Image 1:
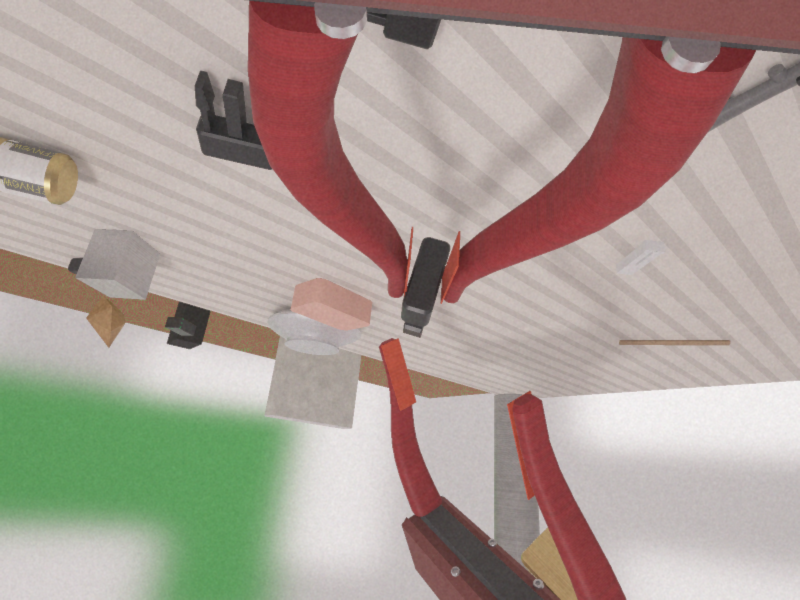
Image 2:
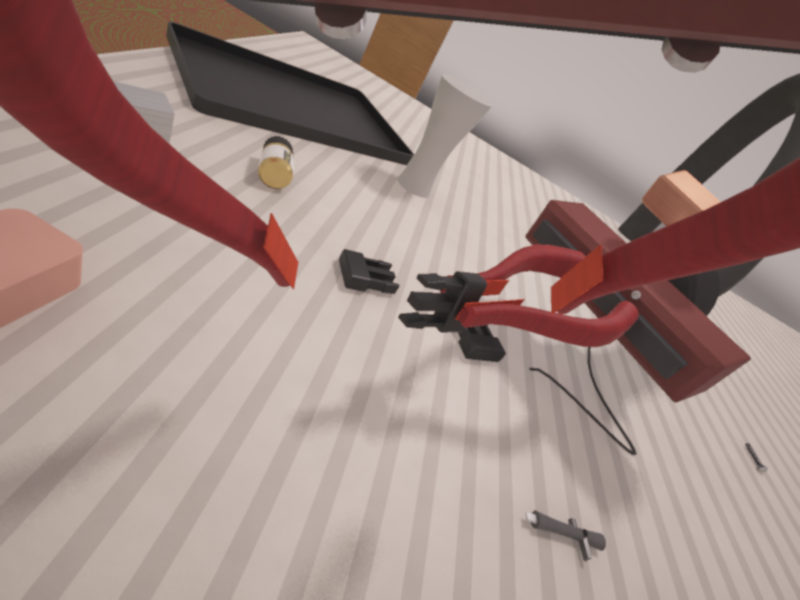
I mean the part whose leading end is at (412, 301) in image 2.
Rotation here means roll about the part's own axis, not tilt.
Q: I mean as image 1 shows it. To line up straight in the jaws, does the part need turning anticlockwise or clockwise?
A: anticlockwise
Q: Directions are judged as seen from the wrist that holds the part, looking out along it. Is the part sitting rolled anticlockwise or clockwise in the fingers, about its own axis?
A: clockwise
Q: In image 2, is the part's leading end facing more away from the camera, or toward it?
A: toward
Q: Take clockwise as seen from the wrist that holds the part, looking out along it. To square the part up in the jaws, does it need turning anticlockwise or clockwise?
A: anticlockwise
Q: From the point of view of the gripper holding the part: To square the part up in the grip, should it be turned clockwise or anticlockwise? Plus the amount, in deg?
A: anticlockwise, 12 deg
